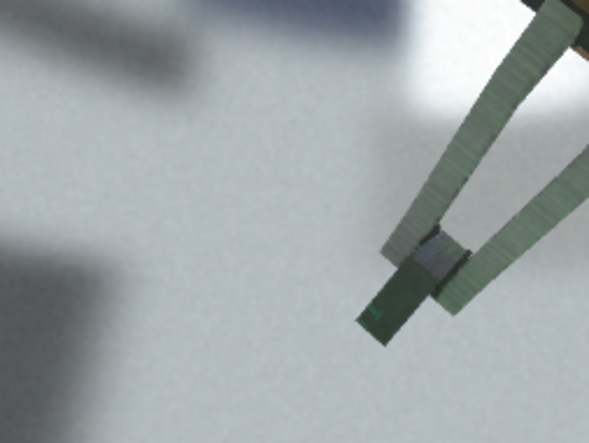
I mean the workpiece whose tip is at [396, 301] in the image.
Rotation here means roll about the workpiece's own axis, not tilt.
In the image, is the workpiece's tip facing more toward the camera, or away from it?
Toward
